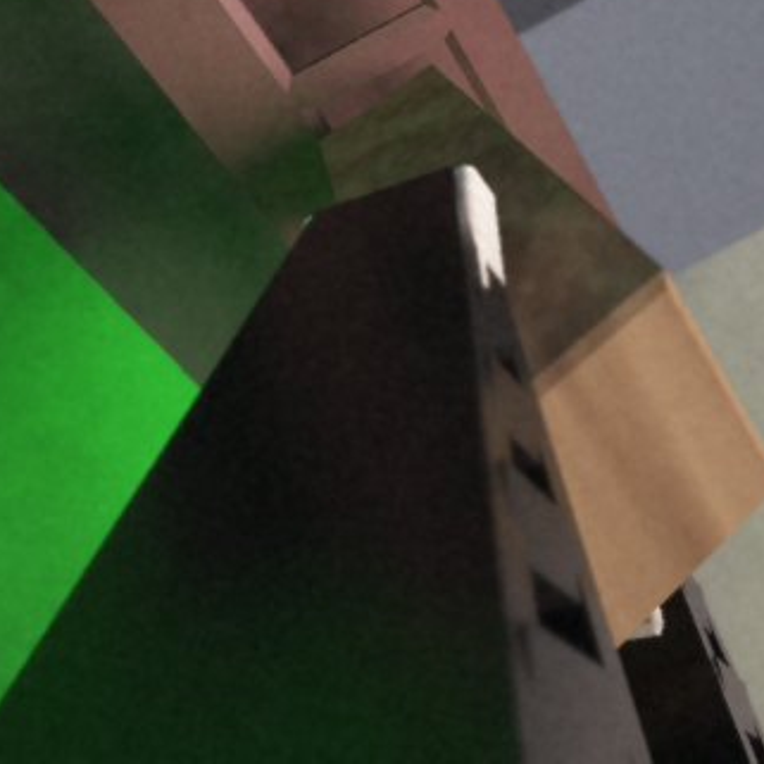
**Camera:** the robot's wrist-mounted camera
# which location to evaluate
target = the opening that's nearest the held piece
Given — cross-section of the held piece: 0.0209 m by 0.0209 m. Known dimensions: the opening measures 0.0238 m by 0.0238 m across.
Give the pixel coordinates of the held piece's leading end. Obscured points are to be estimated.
(408, 153)
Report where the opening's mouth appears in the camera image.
(414, 131)
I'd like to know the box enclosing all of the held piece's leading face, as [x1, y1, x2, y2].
[324, 69, 486, 237]
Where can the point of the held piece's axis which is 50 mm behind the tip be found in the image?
(551, 374)
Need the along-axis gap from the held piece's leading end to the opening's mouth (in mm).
5.2 mm
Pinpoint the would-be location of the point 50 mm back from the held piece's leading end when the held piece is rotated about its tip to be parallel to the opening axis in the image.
(477, 521)
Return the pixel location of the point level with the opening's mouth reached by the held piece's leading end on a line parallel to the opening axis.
(404, 133)
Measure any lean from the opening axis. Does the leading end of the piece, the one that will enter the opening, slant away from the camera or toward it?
away
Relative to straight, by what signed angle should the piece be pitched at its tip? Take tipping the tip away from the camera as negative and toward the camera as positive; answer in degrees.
+14.0°
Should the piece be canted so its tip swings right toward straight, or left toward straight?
Right
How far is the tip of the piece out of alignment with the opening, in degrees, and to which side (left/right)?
9.9 degrees, left
